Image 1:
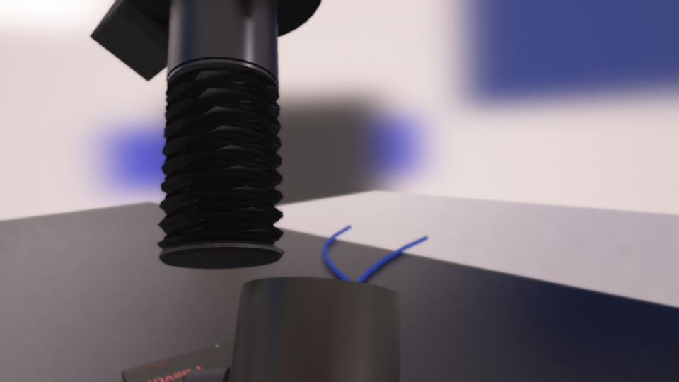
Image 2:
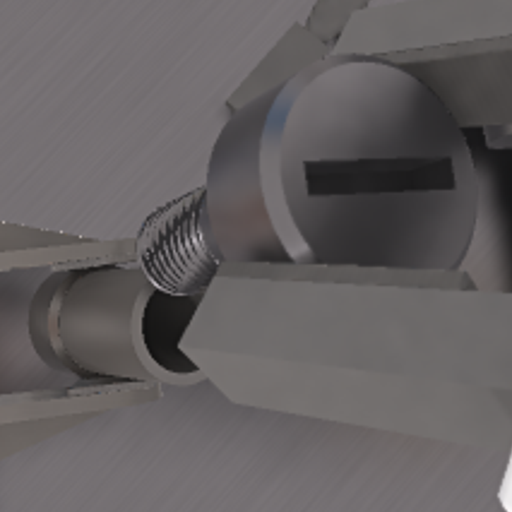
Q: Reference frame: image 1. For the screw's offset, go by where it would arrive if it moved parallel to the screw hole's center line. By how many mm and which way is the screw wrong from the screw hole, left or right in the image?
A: 13.0 mm left

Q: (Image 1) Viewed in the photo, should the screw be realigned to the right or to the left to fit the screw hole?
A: Right

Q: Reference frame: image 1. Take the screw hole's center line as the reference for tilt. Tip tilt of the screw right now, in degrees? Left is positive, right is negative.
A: -7°

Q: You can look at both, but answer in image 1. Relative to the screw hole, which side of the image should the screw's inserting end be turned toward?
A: Left

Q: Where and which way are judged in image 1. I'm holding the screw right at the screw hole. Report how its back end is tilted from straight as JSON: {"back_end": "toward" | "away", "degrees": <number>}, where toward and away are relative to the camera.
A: {"back_end": "toward", "degrees": 4}
